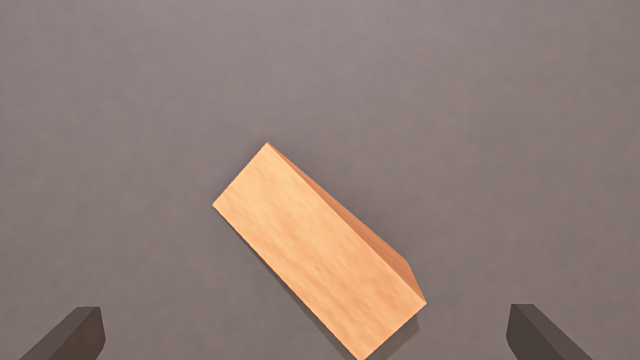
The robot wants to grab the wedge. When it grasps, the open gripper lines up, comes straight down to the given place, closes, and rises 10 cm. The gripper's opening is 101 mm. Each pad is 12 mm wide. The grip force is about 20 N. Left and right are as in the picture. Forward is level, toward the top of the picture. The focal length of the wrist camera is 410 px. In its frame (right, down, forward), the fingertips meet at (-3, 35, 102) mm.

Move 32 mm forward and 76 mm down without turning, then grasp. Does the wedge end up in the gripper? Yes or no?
No

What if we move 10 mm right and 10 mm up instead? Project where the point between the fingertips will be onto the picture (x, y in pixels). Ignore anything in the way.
(354, 348)
